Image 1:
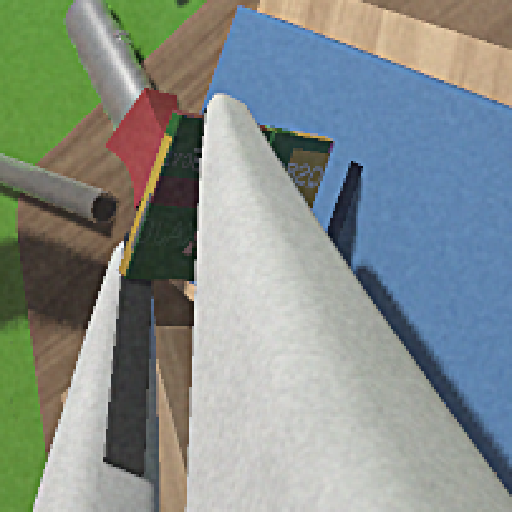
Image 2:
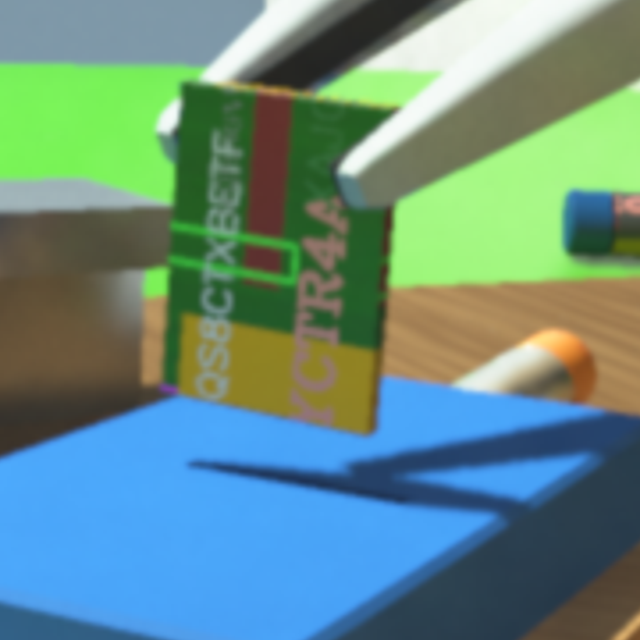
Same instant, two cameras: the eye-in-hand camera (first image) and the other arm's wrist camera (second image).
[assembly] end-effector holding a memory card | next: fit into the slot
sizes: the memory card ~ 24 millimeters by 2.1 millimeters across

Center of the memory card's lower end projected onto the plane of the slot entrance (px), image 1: [334, 214]
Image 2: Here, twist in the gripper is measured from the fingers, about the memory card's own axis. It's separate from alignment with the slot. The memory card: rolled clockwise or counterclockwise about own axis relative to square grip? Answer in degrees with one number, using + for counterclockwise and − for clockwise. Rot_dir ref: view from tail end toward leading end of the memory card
+18.8
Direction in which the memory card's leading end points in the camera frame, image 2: [-0.08, 0.99, 0.14]
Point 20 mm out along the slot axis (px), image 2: [304, 283]
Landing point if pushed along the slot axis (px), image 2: [263, 478]
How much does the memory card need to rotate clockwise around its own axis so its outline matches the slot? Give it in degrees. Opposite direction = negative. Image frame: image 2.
-2.0
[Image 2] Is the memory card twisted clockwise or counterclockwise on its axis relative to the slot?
Clockwise
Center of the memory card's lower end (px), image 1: [306, 209]
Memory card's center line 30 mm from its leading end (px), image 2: [288, 112]
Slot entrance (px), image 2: [296, 481]
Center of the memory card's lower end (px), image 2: [266, 412]
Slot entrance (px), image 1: [332, 235]
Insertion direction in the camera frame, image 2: [-0.05, 0.99, 0.12]
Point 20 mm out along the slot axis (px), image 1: [244, 223]
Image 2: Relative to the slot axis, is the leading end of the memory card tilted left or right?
Left
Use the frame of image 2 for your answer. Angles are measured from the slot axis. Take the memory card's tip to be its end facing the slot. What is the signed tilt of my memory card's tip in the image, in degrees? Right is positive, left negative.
-1.9°
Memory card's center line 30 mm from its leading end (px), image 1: [159, 194]
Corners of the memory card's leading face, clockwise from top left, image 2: [160, 392], [172, 388], [377, 433], [367, 438]
